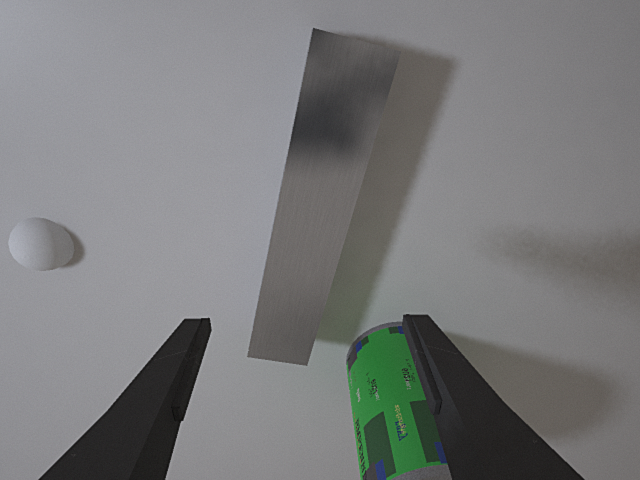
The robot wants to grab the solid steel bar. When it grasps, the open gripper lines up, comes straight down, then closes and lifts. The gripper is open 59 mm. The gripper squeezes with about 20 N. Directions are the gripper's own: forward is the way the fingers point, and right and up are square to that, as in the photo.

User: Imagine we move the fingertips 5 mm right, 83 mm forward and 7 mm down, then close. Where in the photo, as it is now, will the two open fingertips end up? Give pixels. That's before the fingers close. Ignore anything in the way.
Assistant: (257, 226) and (373, 225)

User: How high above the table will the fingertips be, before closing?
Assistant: 39 mm

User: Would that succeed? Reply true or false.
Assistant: false

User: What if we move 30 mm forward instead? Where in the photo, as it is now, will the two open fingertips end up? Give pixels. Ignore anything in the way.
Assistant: (228, 270) and (384, 268)
